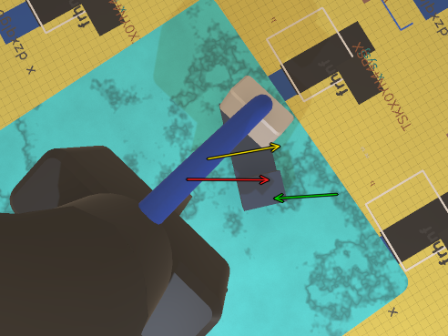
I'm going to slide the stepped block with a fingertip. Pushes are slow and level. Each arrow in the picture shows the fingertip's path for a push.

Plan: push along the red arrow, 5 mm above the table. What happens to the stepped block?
It slides, and turns counterclockwise by about 35° (seen from above).
